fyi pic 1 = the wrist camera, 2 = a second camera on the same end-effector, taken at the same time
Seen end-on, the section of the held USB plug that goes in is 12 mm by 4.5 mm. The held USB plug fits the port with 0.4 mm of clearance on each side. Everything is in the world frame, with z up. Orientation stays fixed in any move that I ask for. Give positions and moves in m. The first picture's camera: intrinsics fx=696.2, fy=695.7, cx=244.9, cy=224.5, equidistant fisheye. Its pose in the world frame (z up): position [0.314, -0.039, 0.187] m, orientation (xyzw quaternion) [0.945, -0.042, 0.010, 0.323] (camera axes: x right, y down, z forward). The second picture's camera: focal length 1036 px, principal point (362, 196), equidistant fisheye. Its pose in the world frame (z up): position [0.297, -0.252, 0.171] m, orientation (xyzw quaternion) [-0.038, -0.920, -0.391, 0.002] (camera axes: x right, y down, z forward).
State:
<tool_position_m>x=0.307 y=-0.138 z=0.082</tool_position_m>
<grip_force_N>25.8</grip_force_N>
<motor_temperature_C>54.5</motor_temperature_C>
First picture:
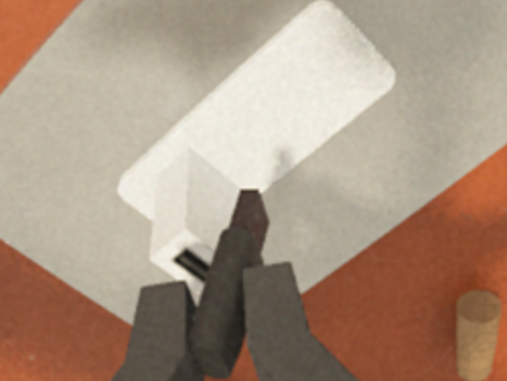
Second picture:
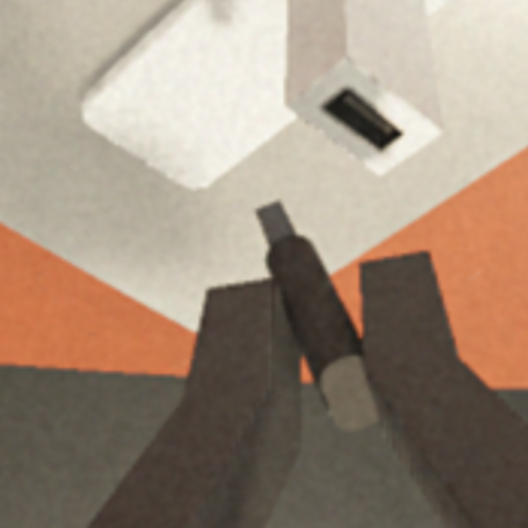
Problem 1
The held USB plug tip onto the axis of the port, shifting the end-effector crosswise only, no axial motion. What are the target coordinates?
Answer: x=0.292 y=-0.158 z=0.082
